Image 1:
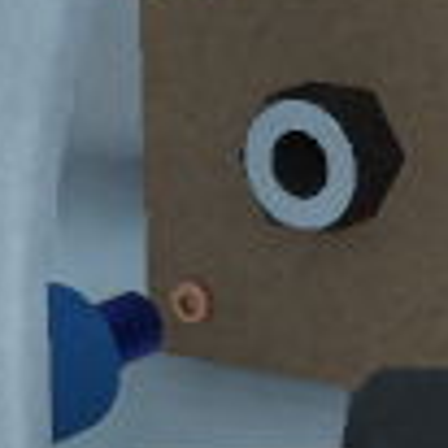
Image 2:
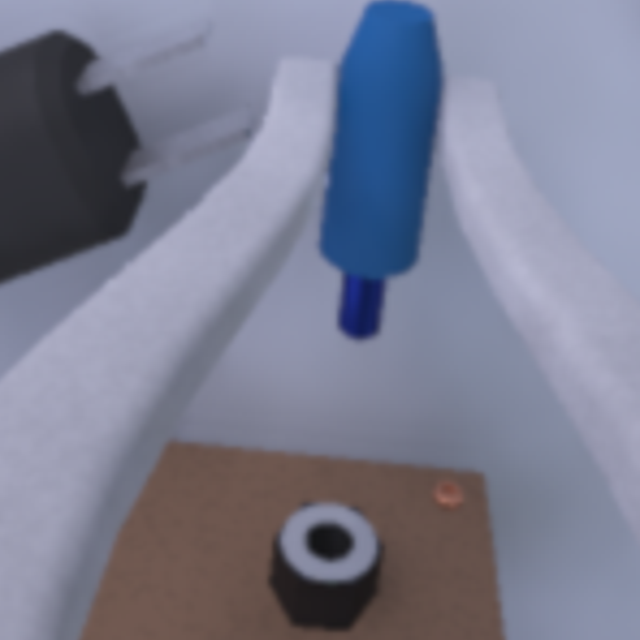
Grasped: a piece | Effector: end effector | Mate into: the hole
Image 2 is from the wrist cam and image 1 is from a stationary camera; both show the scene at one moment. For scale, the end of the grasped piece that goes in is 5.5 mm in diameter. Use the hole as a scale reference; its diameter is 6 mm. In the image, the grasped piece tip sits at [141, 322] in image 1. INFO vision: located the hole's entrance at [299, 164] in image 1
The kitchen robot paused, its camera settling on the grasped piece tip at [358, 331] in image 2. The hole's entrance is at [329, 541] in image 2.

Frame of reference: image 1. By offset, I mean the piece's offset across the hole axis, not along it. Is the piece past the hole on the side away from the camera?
Yes

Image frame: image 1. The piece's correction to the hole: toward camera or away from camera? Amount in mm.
Toward camera, 4.0 mm.

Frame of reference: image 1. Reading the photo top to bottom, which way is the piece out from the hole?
Toward the bottom

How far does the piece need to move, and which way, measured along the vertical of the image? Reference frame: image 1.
7.3 mm toward the top

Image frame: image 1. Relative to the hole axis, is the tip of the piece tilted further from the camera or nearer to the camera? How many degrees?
Further, 0.3°
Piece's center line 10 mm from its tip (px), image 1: [65, 354]
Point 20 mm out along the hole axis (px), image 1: [159, 217]
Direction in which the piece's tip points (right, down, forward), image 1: [0.51, -0.21, 0.84]
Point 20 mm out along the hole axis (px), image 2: [350, 391]
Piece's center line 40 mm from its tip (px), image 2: [398, 22]
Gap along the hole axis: 22.0 mm
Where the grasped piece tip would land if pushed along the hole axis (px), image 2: [336, 488]
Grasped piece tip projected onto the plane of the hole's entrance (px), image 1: [296, 258]
